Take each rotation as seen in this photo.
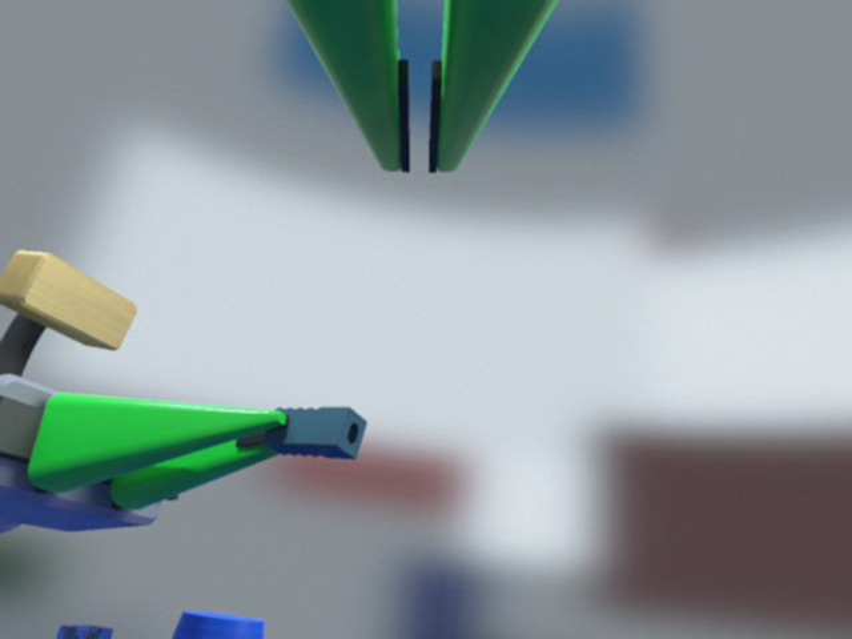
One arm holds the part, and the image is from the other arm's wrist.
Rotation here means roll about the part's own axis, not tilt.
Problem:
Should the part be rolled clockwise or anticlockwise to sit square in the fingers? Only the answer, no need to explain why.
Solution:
Anticlockwise
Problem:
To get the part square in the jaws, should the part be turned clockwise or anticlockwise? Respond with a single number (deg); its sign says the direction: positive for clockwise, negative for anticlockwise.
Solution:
-8.4
